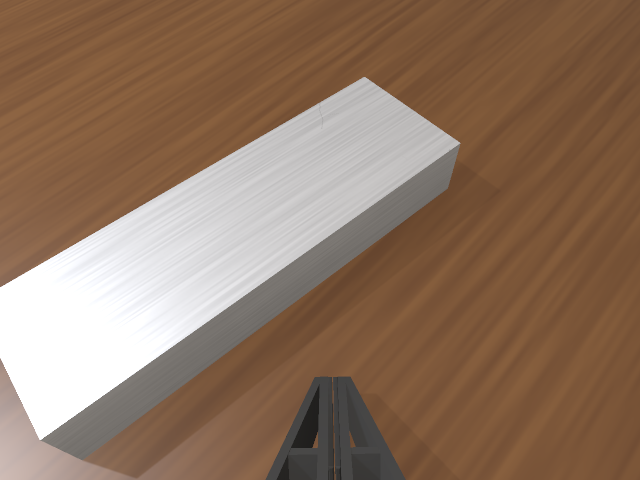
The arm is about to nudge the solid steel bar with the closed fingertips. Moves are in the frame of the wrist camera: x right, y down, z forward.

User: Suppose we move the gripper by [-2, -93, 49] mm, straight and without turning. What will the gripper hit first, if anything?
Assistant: The solid steel bar
